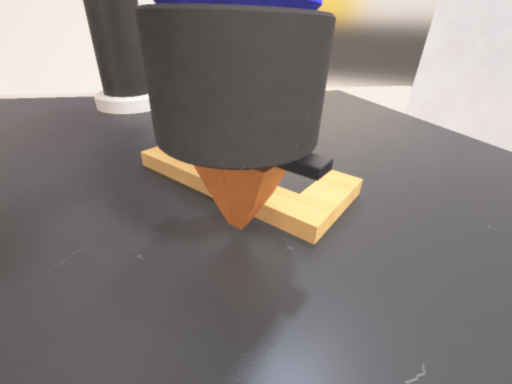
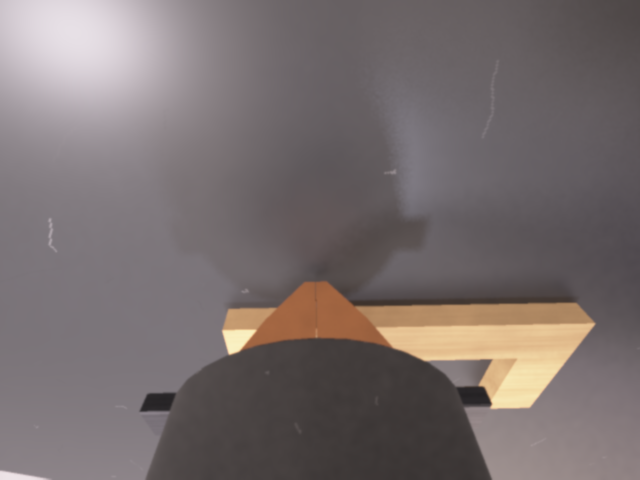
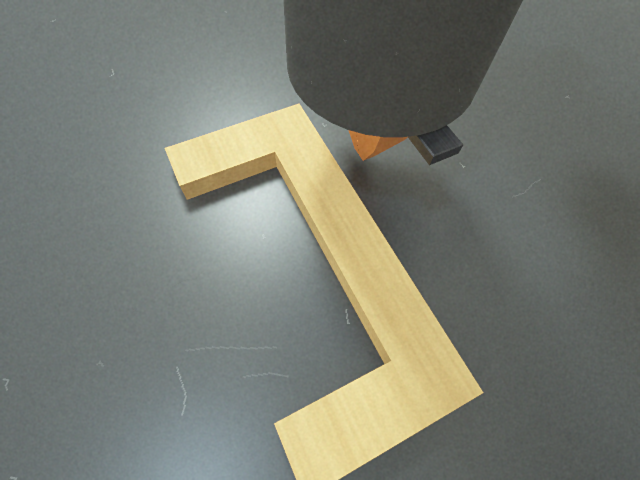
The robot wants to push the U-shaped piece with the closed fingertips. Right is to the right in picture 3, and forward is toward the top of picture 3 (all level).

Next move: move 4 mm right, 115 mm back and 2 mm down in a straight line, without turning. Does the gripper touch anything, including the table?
Yes.
